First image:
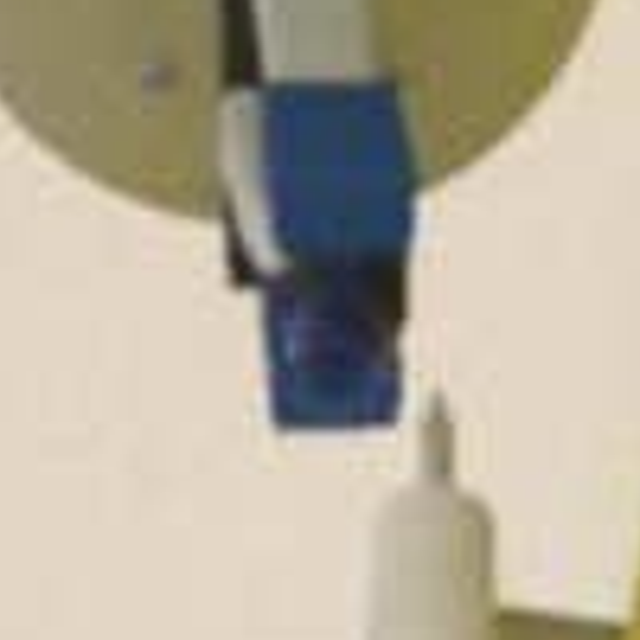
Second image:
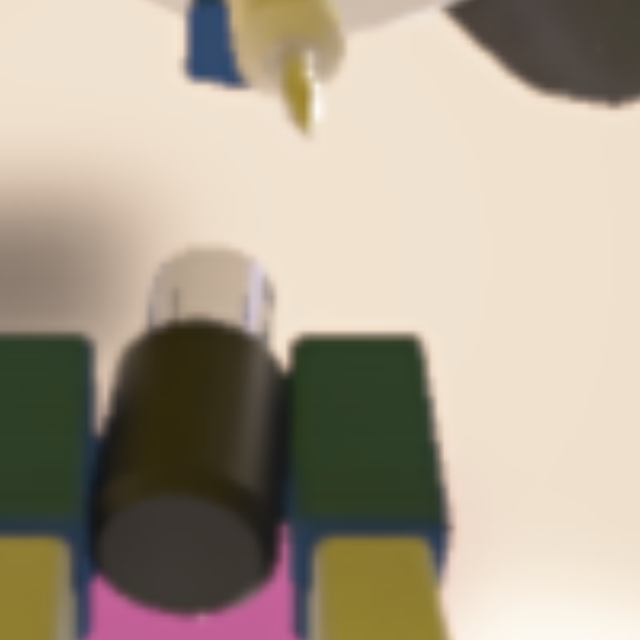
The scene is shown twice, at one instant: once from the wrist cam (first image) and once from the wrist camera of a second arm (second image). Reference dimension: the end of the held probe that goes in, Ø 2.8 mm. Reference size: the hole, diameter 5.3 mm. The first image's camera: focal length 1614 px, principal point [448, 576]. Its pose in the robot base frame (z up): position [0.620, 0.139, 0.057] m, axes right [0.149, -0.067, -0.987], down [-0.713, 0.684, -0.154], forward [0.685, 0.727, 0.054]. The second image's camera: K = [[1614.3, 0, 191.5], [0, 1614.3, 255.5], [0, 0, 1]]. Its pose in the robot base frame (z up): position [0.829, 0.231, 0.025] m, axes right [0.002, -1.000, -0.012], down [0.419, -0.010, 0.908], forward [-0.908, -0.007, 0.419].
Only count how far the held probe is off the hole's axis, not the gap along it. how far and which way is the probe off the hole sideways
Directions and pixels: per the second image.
6 mm right

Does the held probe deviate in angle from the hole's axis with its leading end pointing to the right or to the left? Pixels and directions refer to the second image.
Right

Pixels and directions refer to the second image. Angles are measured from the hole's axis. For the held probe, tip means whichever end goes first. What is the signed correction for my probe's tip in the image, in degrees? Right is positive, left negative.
-7°

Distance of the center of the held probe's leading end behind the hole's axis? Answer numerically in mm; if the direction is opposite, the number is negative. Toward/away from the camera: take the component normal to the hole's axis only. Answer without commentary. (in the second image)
-9

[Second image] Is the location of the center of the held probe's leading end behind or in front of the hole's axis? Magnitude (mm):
In front, 9 mm
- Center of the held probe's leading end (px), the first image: [438, 389]
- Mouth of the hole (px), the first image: [337, 380]
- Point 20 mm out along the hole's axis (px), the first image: [322, 532]
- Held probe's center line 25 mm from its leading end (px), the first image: [430, 635]
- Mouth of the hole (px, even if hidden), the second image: [212, 296]
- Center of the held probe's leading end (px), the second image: [307, 136]
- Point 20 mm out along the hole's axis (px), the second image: [230, 159]
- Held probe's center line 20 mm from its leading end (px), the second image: [284, 23]
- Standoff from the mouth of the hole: 9 mm
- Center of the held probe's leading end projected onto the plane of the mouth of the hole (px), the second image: [304, 201]
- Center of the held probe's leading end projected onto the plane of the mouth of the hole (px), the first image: [439, 325]

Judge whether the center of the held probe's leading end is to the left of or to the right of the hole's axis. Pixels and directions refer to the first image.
Right

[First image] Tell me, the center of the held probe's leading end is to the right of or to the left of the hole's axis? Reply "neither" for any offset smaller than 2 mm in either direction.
Right
